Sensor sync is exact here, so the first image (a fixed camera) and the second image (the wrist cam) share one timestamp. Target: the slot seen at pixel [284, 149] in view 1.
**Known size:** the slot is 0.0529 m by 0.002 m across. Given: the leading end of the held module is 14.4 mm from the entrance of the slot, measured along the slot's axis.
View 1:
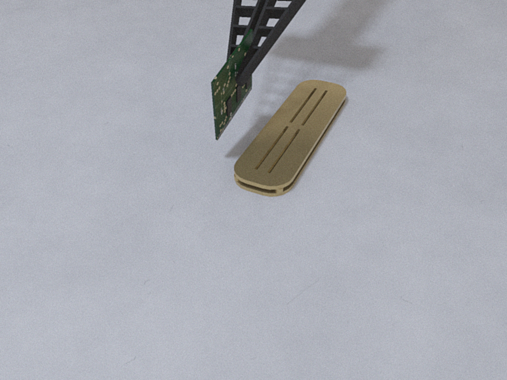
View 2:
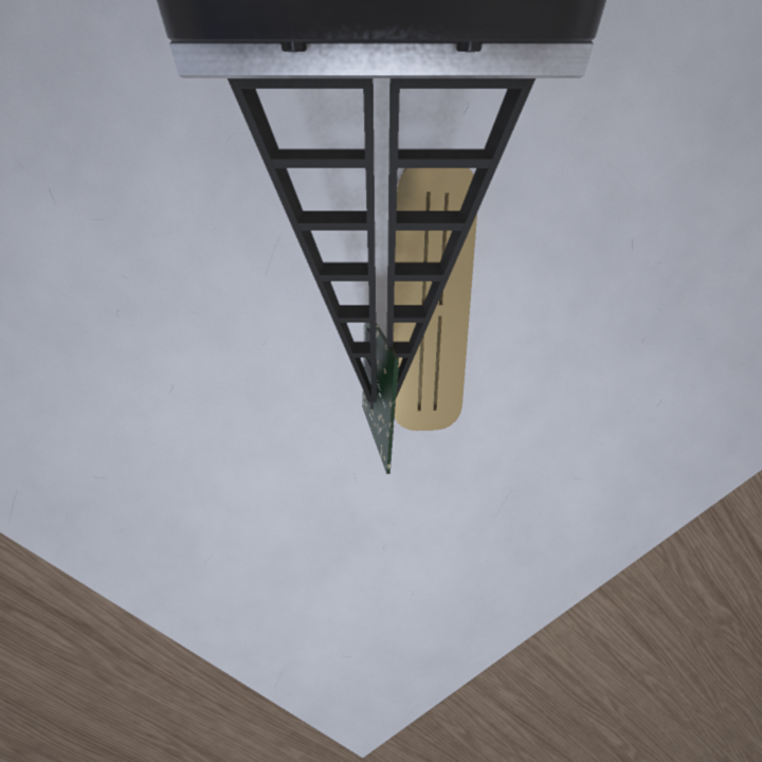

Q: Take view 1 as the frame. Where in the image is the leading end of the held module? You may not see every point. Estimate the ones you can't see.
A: x=234, y=113
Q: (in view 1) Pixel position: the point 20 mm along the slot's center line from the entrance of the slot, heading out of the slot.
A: x=285, y=124
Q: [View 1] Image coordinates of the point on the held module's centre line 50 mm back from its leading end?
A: x=232, y=56
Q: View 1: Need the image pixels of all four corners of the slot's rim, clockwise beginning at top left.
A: x=297, y=129, x=300, y=129, x=270, y=173, x=267, y=172
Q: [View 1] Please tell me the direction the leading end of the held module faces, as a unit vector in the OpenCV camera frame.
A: [-0.01, 0.55, 0.83]
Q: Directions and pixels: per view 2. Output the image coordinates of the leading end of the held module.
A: x=364, y=360
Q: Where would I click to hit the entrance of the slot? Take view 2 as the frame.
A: x=437, y=364
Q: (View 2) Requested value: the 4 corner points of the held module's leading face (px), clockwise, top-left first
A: x=364, y=310, x=367, y=310, x=364, y=404, x=361, y=404
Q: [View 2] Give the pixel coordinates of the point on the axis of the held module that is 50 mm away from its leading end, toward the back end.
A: x=391, y=419
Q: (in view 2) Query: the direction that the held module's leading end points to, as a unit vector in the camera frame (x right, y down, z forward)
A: [-0.24, -0.48, 0.84]
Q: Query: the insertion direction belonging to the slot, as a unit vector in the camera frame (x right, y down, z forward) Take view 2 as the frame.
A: [-0.10, -0.29, 0.95]
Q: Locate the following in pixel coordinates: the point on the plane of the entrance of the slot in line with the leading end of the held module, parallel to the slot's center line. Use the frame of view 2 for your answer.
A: x=362, y=354
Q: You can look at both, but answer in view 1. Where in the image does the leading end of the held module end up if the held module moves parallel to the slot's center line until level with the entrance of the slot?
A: x=235, y=131
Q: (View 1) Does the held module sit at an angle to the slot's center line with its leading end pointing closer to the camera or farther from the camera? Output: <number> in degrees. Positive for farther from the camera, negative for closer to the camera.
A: 15
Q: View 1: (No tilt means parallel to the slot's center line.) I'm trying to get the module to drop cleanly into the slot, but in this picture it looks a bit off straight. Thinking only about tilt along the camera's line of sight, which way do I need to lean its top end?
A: Away from the camera
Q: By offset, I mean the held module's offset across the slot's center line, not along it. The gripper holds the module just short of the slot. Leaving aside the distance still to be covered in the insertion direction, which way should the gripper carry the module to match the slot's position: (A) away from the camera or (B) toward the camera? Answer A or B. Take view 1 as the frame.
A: B
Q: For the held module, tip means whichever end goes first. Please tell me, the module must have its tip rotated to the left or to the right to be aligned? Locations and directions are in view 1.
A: To the right.
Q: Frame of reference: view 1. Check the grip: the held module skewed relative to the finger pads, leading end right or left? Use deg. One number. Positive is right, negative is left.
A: -14
